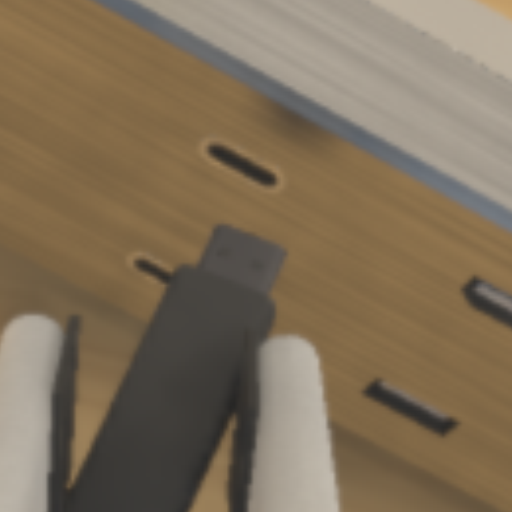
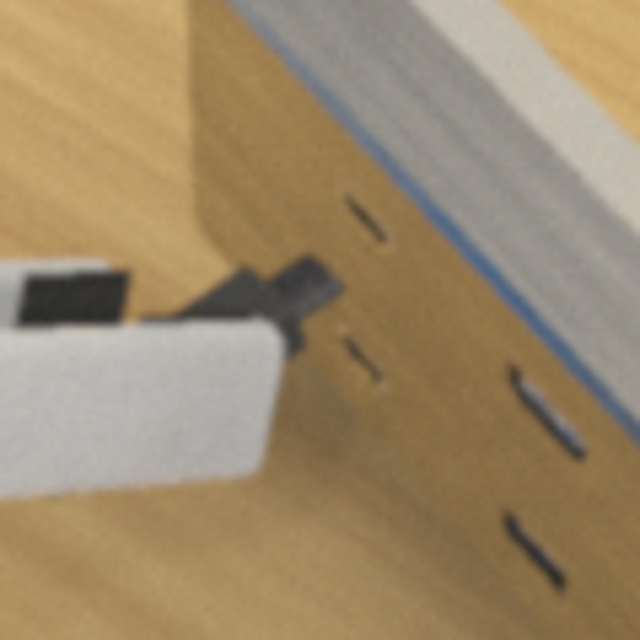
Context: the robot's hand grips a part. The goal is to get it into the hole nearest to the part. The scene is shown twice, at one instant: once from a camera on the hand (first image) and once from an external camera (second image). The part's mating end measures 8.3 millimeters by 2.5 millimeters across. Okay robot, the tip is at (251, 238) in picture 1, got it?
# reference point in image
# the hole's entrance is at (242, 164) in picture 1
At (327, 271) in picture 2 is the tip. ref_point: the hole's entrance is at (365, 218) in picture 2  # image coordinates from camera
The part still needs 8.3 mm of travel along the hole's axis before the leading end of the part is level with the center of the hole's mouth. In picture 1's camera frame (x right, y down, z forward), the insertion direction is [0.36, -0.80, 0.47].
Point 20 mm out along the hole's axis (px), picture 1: (179, 305)
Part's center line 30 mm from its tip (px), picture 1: (138, 484)
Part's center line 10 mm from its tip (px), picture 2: (256, 318)
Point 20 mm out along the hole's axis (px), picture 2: (222, 293)
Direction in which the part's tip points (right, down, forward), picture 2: [0.80, -0.56, 0.21]
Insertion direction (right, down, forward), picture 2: [0.81, -0.46, 0.36]
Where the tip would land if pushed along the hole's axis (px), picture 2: (386, 240)
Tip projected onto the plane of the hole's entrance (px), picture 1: (276, 182)
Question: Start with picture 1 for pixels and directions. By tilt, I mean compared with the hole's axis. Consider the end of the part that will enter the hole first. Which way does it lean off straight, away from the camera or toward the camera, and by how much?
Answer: Toward the camera, 10°
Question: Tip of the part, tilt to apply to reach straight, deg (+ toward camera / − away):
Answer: -10°
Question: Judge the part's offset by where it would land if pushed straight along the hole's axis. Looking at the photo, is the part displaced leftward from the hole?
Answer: No
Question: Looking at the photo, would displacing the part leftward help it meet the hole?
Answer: Yes
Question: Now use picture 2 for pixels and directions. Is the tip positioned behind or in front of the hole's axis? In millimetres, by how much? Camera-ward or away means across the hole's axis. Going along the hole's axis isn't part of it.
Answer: In front, 2 mm
